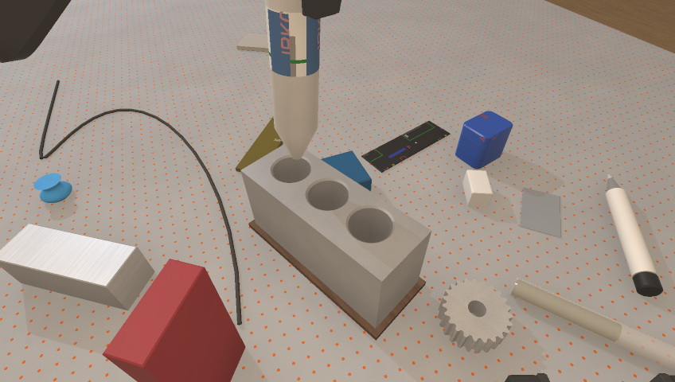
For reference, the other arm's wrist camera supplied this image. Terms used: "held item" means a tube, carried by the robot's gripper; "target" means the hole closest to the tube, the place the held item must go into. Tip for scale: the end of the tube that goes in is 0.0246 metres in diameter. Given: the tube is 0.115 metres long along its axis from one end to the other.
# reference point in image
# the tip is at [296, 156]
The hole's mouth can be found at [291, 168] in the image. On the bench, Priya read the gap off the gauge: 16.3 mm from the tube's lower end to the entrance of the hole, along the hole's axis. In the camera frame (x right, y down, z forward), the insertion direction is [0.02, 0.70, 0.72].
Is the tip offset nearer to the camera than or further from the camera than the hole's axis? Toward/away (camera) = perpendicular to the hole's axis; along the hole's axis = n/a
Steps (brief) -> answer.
Tip at [296, 156], hole at [291, 168]
Gap along the axis ≈ 16.3 mm
Pushed straight in, it lands at [299, 176]
Its miss has a component of 8.9 px nearer to the camera
Scale that way ≈ 1.04 px/mm
Offset = 8.9 / 1.04 = 8.6 mm
Answer: Nearer

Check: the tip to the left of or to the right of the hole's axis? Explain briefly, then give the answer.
Tip at [296, 156], hole at [291, 168]
Gap along the axis ≈ 16.3 mm
Pushed straight in, it lands at [299, 176]
Its miss has a component of 6.6 px to the right
Scale that way ≈ 1.55 px/mm
Offset = 6.6 / 1.55 = 4.3 mm
Answer: Right

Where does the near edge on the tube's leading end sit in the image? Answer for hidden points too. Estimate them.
[297, 159]

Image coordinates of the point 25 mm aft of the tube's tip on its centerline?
[296, 121]

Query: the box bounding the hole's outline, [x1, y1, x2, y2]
[272, 155, 310, 181]

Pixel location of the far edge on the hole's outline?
[290, 155]

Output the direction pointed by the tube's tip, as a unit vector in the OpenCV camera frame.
[-0.06, 0.73, 0.68]

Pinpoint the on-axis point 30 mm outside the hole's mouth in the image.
[286, 130]

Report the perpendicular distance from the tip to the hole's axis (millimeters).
9.5
